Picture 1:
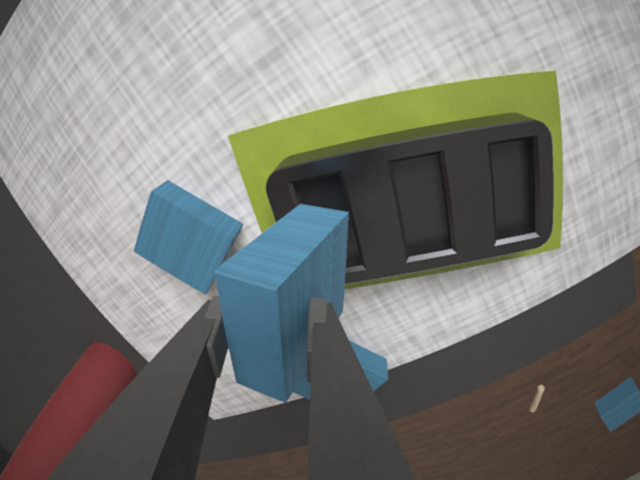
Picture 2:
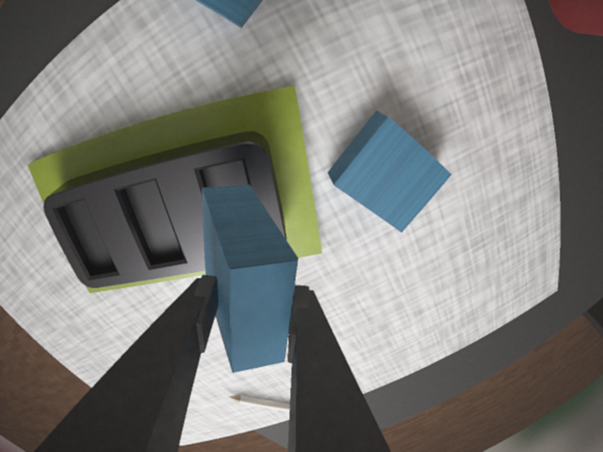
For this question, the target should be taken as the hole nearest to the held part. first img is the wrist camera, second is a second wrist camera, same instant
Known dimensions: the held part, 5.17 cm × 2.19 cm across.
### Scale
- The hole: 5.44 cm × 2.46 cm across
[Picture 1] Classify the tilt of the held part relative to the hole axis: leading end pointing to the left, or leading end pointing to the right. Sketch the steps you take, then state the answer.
Leading end at [323, 260]
50 mm back along its center line: [267, 326]
If it were straight, that would be at [307, 335]
The difference has a component of 41.7 px to the left
At about 2.92 px/mm, that's 41.7 / 2.92 = 14.3 mm
Its rear end leans asin(14.3 / 50) = 17° that way, so its leading end points to the right
=> Right
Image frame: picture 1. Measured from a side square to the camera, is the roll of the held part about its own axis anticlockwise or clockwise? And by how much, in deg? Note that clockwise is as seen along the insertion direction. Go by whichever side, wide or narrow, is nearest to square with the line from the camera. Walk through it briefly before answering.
Across its leading end, its midline runs from [302, 255] to [345, 265]
Square to the camera, that would run from [305, 245] to [341, 275]
So it's rolled about 33° anticlockwise
=> Anticlockwise, 33°
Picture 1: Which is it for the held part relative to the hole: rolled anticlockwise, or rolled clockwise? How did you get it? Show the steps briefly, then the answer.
Across its leading end, its midline runs from [302, 255] to [345, 265]
Matched to the hole, that would run from [303, 261] to [344, 259]
So it's rolled about 16° clockwise
=> Clockwise
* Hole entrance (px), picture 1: [328, 228]
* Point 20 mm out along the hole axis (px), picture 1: [324, 246]
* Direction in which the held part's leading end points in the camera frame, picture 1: [0.39, -0.41, 0.82]
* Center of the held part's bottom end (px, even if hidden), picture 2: [225, 235]
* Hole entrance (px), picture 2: [231, 210]
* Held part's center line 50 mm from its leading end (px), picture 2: [253, 304]
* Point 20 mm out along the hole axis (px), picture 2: [228, 227]
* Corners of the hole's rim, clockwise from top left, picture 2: [197, 171], [241, 161], [263, 246], [224, 253]
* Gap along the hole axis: 30.5 mm
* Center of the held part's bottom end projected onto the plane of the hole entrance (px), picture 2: [231, 208]
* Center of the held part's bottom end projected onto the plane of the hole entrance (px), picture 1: [329, 231]
